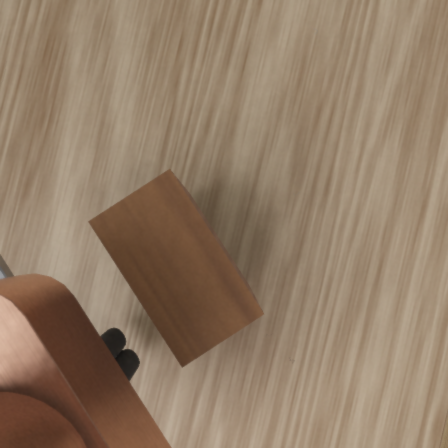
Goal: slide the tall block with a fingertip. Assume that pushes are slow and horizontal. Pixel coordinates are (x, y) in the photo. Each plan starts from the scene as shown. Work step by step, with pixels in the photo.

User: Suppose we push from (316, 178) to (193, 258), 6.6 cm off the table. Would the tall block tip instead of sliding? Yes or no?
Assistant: Center of mass: (187, 260)
The push is 6.6 cm up, and the edge of the base is 1.7 cm past the center of mass.
Tipping takes table friction over about 0.3, and most tables have more.
Answer: Yes

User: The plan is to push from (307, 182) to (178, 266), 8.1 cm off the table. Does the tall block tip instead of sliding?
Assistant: Center of mass: (187, 260)
The push is 8.1 cm up, and the edge of the base is 1.7 cm past the center of mass.
Tipping takes table friction over about 0.2, and most tables have more.
Answer: Yes.
